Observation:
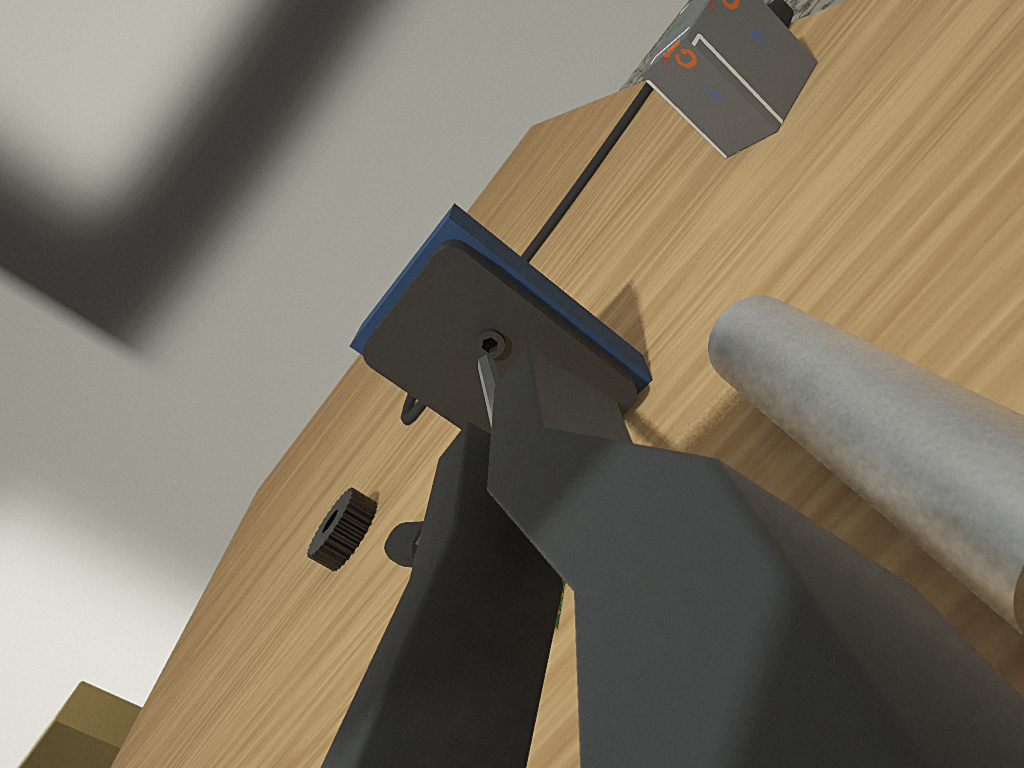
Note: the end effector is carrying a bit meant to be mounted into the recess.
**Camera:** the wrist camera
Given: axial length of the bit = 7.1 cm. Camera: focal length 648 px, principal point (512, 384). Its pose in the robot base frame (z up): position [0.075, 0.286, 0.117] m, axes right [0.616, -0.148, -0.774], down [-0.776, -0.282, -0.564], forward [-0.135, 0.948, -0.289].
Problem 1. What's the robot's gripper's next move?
Tilt the bit's rear end 5° left and 14° farther from the camera, pivoting on its tip. Roll it 4° clockwise, as seen from its rear end. Shift the bit 0.6 mm right. Then slide it straight in.
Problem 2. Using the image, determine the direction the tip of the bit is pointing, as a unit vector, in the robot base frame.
[0.00, 1.00, -0.06]
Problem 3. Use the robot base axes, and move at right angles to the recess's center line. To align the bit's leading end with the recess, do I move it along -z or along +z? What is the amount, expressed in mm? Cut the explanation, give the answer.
-z, 0.3 mm
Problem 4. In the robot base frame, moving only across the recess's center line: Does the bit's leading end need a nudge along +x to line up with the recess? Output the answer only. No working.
yes
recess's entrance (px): (489, 345)
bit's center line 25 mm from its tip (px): (492, 389)
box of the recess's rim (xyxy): [481, 337, 498, 352]
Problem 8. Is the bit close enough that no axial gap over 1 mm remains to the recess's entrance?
no
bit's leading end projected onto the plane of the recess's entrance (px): (487, 346)
